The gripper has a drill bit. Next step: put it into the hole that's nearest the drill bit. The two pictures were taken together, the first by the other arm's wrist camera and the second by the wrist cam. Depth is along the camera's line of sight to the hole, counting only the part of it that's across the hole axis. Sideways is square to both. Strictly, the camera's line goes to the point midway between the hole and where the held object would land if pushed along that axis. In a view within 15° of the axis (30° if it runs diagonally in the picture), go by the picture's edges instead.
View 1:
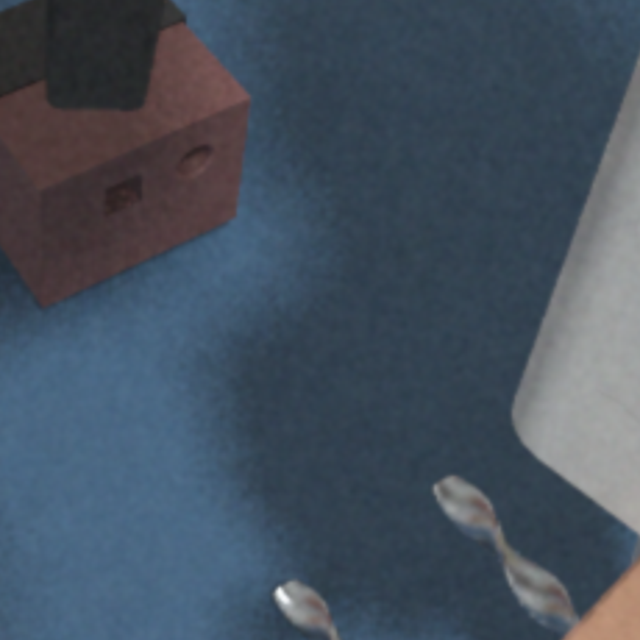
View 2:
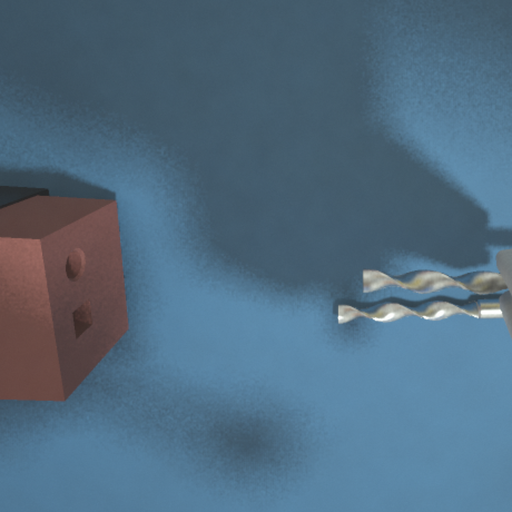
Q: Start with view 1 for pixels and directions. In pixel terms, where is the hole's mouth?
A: (195, 162)
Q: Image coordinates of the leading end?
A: (445, 482)
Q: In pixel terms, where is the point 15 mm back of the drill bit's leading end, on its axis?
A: (506, 553)
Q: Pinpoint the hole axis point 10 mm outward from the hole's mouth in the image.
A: (223, 196)
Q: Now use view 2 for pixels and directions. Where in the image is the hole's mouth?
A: (75, 264)
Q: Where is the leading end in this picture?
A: (363, 280)
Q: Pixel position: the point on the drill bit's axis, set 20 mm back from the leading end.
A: (430, 281)
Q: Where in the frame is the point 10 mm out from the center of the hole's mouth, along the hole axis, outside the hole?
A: (113, 266)
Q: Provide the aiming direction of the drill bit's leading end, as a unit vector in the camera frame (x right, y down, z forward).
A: [-1.00, -0.03, -0.07]
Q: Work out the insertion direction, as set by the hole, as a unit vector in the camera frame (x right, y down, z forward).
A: [-1.00, -0.06, -0.07]
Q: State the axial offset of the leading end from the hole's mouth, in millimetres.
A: 79.6 mm
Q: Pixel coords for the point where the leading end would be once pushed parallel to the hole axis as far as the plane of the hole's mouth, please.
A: (80, 266)
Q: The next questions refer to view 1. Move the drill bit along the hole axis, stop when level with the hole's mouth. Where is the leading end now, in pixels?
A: (189, 172)
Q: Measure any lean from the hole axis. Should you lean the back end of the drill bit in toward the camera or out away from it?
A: toward
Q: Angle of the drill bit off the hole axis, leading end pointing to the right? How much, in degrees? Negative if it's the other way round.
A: -1
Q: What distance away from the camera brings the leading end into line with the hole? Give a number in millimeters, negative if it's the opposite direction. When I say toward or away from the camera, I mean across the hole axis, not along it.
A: -1.3
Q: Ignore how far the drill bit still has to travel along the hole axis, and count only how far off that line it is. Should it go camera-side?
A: Yes.
